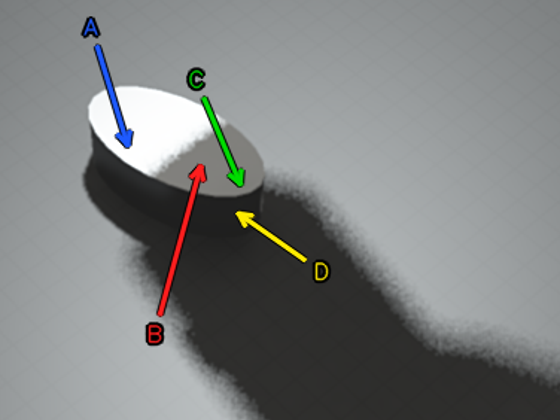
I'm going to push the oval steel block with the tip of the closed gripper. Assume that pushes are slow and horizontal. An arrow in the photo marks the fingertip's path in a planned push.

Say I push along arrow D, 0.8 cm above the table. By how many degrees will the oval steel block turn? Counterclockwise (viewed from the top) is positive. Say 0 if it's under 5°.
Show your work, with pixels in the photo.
The push goes from [304, 259] to [238, 213].
In the photo, it goes mostly left.
The center of mass is at [175, 162]. Projected to the push's height, it's at [175, 170].
The push's line passes through the center of mass.
Pushing left, through the center of mass, slides it with almost no turn.
Answer: 0
